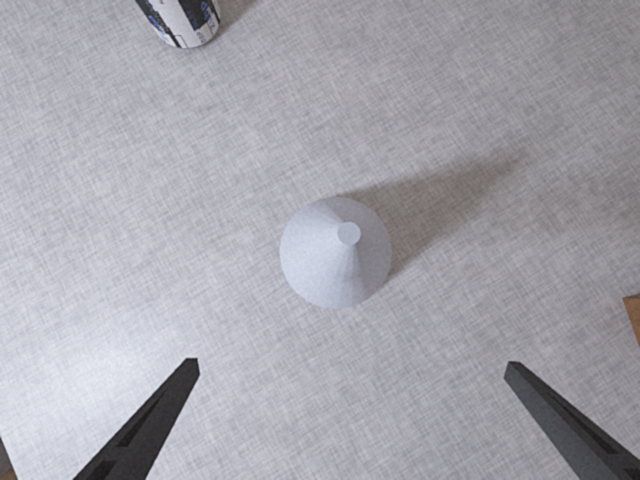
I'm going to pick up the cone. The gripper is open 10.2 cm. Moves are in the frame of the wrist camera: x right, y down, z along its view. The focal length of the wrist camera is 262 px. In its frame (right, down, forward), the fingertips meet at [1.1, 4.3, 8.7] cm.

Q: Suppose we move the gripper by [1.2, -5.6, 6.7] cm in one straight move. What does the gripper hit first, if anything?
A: Nothing

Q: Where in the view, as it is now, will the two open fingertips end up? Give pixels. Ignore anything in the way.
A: [271, 216] and [444, 217]

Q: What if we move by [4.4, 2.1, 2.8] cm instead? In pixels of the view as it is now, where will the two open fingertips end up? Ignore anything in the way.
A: [328, 382] and [560, 385]

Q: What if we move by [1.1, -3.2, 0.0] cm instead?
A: [230, 271] and [537, 273]

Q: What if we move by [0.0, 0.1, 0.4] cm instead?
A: [204, 363] and [497, 367]

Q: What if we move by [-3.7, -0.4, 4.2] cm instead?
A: [163, 318] and [370, 320]

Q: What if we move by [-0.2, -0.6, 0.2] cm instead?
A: [197, 345] and [496, 349]

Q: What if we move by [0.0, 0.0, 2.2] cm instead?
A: [223, 341] and [468, 343]

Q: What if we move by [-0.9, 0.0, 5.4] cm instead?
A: [228, 317] and [416, 319]
